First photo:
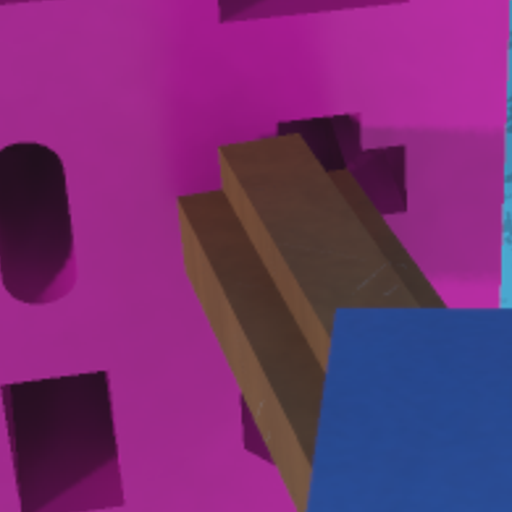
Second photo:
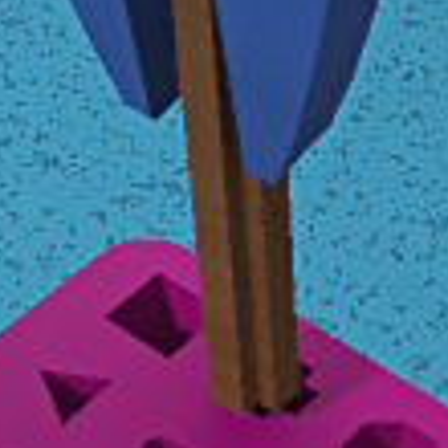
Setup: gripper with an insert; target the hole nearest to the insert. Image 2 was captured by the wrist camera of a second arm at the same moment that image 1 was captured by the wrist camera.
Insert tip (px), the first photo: [266, 219]
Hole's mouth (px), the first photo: [321, 189]
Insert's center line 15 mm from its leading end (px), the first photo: [313, 299]
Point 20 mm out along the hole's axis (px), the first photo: [370, 347]
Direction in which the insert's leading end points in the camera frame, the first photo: [-0.29, -0.39, 0.88]
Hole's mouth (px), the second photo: [274, 384]
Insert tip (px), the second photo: [254, 385]
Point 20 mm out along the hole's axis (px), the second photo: [283, 298]
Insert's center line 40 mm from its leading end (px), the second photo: [237, 163]
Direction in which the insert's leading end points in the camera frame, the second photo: [0.10, 0.78, 0.62]
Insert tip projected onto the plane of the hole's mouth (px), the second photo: [252, 400]
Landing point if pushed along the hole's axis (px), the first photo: [259, 192]
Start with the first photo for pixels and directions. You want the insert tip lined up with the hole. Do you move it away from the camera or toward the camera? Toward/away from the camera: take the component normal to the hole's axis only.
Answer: Away
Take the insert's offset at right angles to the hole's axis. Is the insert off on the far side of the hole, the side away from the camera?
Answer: No
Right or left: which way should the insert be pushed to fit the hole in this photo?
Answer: It should be pushed to the right.
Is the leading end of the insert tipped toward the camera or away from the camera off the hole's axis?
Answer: Away
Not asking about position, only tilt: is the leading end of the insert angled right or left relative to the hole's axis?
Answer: Left
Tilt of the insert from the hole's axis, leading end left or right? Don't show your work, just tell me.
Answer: Left
